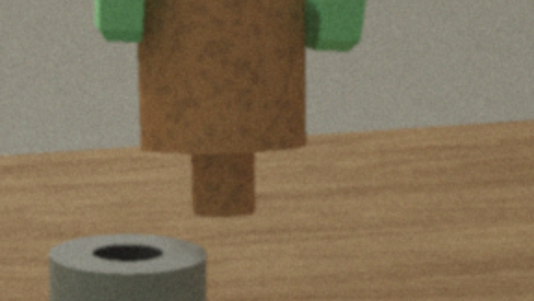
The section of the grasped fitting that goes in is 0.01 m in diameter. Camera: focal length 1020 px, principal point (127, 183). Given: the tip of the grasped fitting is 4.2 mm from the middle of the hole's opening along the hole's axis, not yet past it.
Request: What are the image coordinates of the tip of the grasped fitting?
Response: (224, 212)
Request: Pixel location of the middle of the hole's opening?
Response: (127, 252)
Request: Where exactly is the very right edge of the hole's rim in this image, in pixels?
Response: (162, 252)
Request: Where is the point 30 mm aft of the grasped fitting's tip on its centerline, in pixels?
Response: (220, 21)
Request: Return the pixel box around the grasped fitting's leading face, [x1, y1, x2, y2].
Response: [194, 208, 254, 217]
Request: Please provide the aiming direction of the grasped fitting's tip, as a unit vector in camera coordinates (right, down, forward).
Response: [0.03, 0.99, 0.11]
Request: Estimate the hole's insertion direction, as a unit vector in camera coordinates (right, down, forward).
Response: [0.00, 0.98, 0.18]
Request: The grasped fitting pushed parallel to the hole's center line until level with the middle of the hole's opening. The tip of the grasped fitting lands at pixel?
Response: (223, 238)
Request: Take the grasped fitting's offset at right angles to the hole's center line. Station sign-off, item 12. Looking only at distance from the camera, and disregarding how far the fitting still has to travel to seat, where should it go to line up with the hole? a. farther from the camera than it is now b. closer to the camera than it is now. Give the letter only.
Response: b
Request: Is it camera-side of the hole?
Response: No.
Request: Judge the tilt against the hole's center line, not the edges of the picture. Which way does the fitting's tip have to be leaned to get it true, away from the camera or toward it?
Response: Away
